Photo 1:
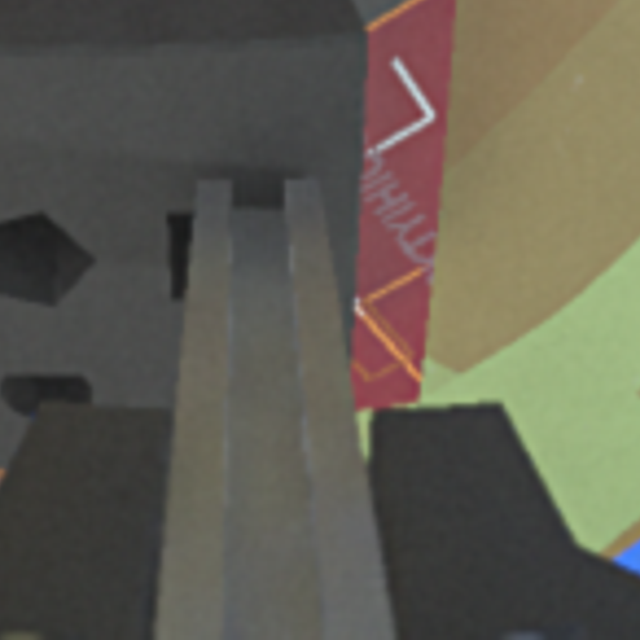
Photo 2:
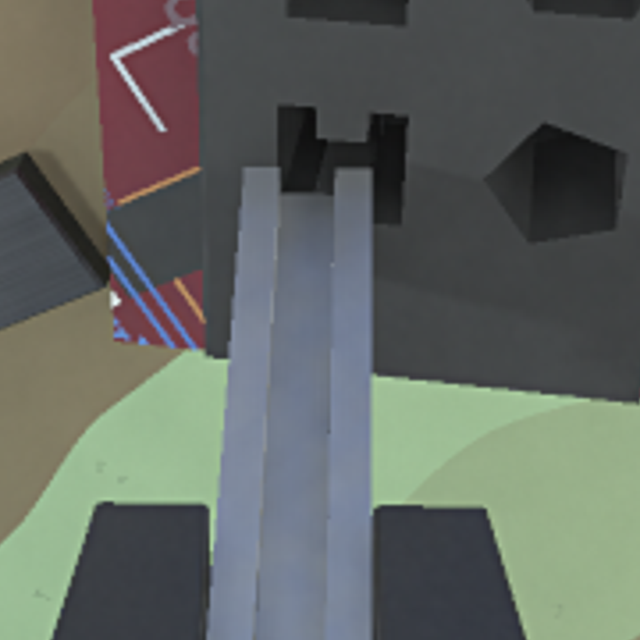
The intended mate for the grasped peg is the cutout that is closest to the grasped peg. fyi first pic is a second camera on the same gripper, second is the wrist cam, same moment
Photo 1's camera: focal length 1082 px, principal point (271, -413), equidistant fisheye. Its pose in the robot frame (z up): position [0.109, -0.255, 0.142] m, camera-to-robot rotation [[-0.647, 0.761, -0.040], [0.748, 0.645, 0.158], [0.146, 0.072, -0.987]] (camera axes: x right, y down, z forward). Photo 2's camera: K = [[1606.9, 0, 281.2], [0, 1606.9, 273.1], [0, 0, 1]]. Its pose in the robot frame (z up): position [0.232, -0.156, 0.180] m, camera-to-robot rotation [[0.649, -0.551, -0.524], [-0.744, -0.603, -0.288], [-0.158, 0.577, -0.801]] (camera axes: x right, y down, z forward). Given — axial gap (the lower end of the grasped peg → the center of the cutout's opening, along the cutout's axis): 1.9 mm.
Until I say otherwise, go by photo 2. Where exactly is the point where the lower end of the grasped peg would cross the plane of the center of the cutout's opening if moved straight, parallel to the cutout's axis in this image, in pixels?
(310, 203)
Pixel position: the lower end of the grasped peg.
(307, 214)
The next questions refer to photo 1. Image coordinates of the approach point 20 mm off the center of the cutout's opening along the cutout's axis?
(254, 385)
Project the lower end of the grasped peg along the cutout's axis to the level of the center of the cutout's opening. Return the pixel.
(256, 219)
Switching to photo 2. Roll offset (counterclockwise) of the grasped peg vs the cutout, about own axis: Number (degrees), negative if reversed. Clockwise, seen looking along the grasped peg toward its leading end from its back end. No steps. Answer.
0.0
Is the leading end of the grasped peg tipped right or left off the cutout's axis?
left
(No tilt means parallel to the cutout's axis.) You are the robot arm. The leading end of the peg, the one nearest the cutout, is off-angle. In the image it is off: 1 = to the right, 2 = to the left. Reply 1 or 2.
2
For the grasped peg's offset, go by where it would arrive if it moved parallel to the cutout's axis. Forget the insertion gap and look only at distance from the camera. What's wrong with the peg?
Too far from the camera.
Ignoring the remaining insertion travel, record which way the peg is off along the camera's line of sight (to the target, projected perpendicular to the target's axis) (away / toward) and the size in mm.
Away, 5.0 mm
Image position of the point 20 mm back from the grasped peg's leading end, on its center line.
(301, 371)
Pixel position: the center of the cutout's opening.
(340, 166)
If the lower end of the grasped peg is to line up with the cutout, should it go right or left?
right
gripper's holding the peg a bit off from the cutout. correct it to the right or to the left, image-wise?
to the right
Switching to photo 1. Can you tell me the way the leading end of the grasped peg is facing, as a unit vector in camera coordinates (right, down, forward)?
[-0.02, 0.10, 0.99]
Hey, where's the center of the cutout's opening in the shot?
(229, 254)
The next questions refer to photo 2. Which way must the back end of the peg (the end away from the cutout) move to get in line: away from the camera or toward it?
Toward it
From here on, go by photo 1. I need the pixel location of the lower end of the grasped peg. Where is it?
(258, 230)
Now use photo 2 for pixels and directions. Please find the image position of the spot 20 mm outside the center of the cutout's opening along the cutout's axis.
(310, 288)
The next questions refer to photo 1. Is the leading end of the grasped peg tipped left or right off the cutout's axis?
right
